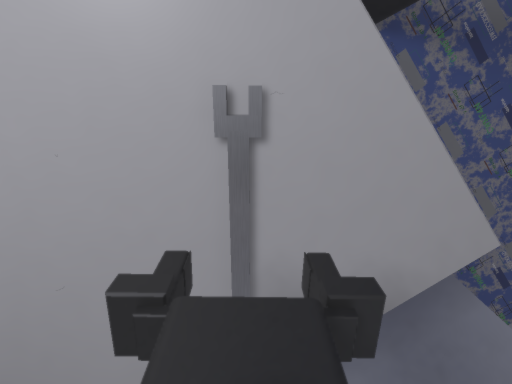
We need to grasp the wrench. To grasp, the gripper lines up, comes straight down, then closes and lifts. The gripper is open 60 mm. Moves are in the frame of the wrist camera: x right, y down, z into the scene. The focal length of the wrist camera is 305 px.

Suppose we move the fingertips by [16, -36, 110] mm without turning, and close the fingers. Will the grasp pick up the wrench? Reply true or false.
false

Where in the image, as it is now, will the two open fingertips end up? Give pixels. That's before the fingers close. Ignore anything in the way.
[235, 197] and [301, 198]
